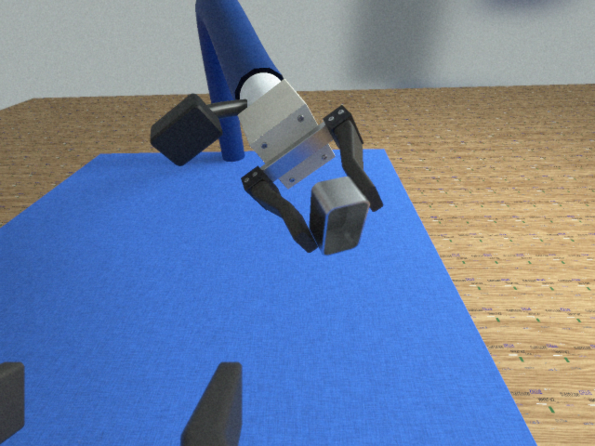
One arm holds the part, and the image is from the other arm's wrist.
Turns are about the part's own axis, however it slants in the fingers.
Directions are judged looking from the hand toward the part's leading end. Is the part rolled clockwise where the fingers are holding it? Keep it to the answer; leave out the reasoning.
no

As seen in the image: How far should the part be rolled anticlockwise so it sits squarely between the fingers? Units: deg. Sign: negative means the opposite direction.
31

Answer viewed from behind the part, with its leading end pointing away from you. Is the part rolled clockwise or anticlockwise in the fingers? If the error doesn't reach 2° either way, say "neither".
anticlockwise

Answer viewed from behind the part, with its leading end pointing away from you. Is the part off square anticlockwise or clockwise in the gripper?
anticlockwise

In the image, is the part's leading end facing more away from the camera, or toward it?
toward
